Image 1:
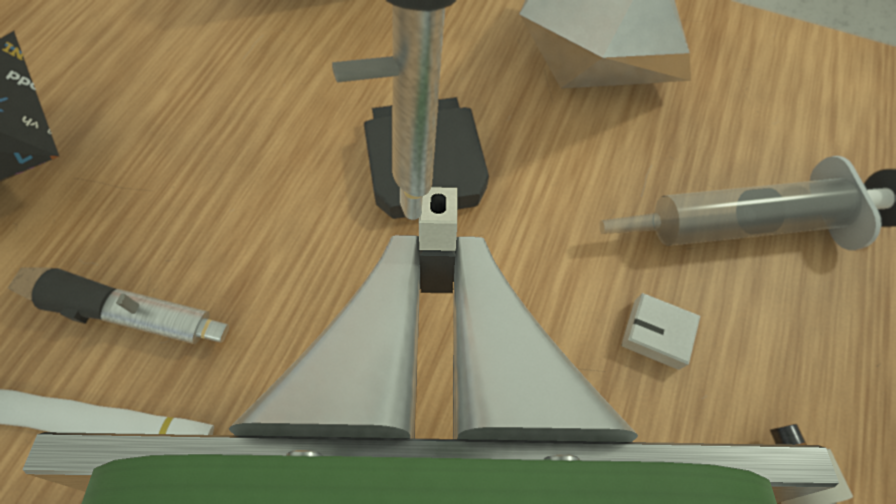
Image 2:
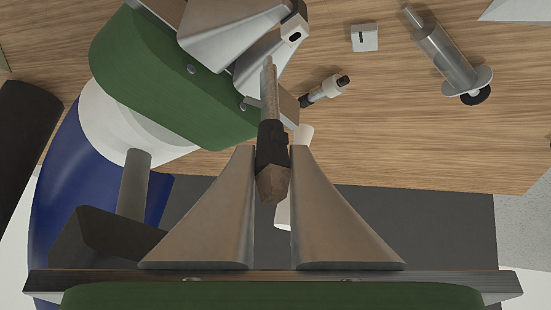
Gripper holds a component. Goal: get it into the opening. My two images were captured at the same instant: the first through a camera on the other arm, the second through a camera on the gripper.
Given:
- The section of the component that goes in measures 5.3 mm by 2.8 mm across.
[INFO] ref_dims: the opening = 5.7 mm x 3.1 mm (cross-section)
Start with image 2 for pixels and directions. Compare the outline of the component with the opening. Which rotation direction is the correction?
Clockwise
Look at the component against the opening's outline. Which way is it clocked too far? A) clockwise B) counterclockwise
B
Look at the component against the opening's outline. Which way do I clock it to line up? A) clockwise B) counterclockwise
A
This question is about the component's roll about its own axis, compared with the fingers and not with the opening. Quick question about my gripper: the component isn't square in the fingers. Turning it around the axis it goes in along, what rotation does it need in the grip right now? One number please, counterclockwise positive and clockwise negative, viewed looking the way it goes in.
30.6°
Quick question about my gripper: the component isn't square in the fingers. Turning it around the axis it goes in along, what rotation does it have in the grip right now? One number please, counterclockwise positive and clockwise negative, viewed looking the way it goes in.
-30.6°
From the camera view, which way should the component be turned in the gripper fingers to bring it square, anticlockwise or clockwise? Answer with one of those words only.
anticlockwise
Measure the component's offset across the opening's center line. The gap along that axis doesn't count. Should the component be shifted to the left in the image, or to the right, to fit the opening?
It should be shifted to the right.
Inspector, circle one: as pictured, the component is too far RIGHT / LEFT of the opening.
Left
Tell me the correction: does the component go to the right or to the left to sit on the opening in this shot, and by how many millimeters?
To the right, 11.5 millimeters
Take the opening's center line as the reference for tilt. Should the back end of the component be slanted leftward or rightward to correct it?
It should be slanted leftward.
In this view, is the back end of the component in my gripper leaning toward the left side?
No
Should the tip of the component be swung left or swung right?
It should be swung right.
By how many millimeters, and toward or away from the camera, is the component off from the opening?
3.4 mm away from the camera.
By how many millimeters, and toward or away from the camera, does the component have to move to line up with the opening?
3.4 mm toward the camera.
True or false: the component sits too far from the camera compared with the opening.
True
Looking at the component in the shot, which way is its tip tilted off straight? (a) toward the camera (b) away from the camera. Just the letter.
a
